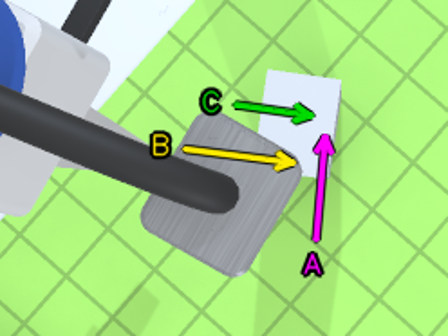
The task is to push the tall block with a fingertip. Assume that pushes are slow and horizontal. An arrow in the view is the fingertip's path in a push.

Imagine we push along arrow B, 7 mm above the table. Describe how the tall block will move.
It slides, and turns counterclockwise by about 20° (seen from above).
